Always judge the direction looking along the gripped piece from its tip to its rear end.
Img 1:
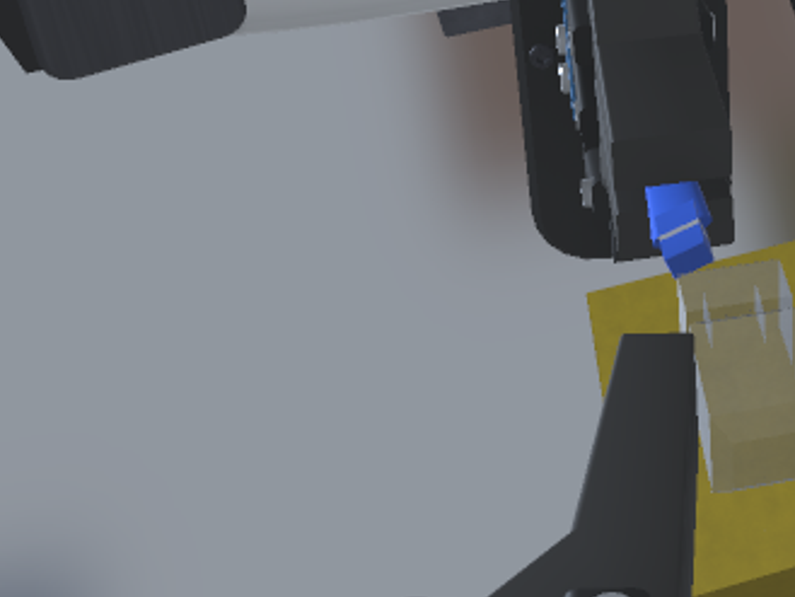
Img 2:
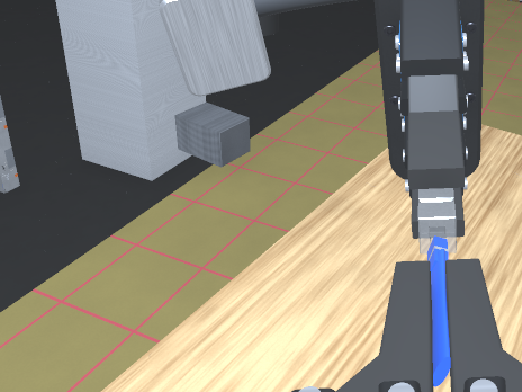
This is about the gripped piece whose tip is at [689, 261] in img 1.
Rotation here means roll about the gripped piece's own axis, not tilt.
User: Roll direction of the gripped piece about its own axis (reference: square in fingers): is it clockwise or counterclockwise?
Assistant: Counterclockwise
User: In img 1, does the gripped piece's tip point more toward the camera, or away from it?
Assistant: Toward
